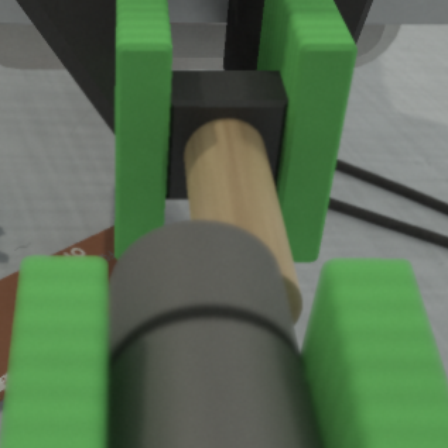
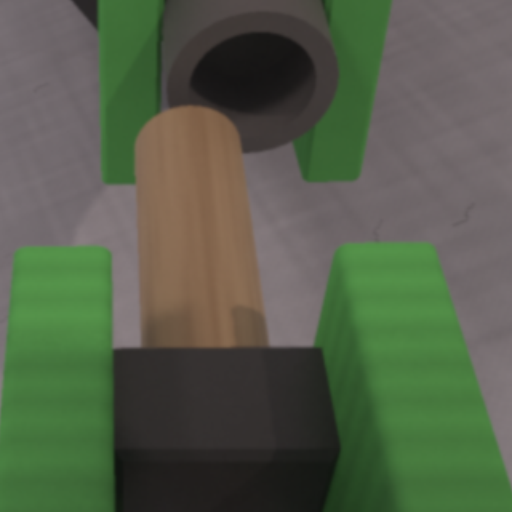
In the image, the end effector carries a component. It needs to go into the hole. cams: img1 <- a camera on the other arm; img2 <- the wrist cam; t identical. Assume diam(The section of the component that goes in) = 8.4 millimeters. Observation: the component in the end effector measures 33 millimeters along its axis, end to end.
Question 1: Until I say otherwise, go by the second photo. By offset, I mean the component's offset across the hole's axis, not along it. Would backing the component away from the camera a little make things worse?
Yes

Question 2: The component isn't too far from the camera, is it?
Yes, it is.

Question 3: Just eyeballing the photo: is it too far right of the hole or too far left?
It's too far left.
